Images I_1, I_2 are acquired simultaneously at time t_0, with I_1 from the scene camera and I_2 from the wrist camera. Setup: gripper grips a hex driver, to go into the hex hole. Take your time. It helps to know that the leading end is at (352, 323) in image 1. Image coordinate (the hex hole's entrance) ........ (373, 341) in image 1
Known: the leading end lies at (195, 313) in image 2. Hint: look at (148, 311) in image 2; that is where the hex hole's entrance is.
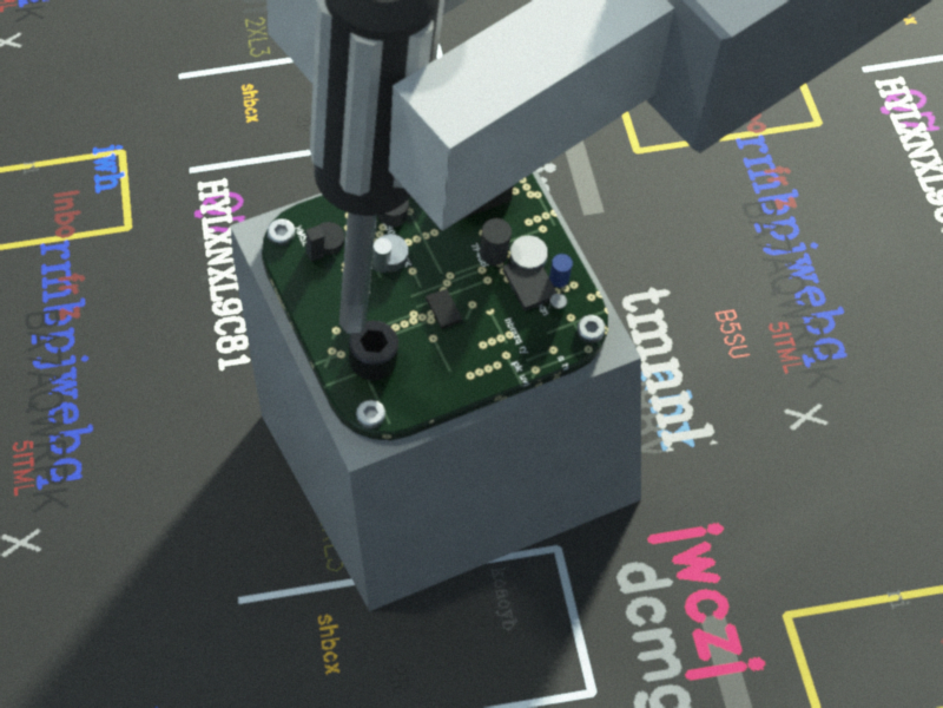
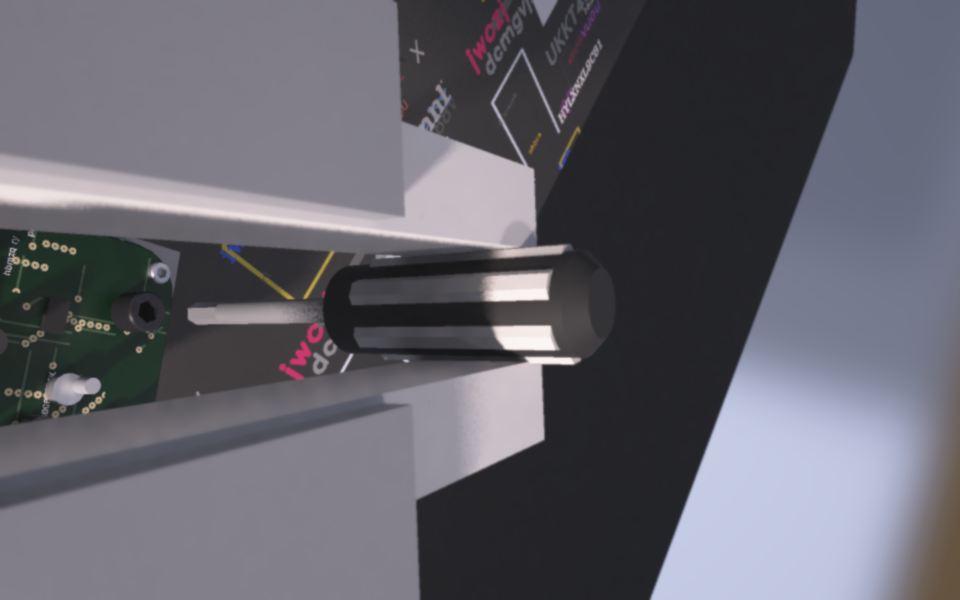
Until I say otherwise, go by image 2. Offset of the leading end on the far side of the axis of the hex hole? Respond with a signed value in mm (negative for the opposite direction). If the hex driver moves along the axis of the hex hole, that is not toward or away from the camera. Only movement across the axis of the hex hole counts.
4.5

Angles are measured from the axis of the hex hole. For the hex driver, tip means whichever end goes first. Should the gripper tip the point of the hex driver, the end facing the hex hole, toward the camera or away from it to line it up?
Toward the camera

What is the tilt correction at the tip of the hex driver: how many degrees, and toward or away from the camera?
2° toward the camera

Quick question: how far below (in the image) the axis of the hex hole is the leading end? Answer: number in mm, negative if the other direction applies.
1.0

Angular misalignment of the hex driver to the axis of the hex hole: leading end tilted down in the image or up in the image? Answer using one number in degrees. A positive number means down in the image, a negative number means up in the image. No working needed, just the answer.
-1

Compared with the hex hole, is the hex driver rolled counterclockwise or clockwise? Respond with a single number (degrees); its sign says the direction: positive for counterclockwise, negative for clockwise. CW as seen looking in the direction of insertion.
13

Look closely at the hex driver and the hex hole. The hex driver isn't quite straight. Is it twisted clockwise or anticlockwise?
anticlockwise
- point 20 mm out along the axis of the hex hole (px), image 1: (377, 287)
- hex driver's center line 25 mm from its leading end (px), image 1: (359, 248)
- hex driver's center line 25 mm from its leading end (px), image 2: (271, 311)
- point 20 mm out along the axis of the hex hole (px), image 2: (207, 308)
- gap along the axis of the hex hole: 10.2 mm
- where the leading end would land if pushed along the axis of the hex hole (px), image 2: (166, 314)
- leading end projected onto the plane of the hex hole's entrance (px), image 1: (351, 350)

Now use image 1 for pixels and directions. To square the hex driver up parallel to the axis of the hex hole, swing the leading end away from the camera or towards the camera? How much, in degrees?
2° away

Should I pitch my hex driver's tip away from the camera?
Yes.
